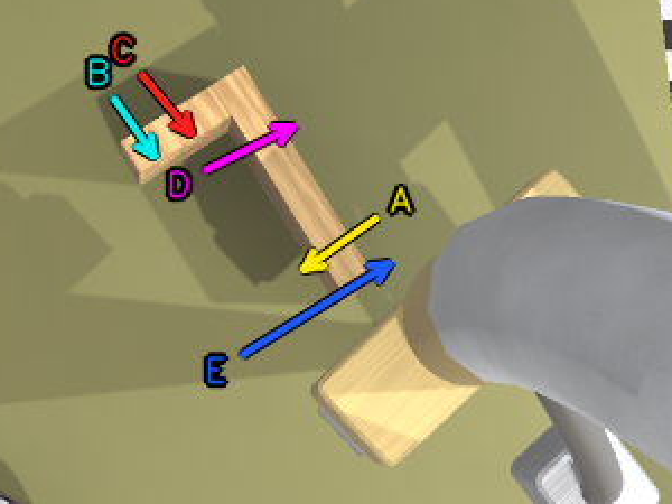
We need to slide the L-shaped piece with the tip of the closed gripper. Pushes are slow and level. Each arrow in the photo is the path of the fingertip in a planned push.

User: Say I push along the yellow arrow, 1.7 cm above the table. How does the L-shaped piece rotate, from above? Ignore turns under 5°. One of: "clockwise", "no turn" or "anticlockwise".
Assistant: clockwise

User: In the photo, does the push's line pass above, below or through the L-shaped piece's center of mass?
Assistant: Below it

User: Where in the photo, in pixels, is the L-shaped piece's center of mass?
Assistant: [256, 172]

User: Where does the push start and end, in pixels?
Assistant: From [376, 218] to [304, 269]
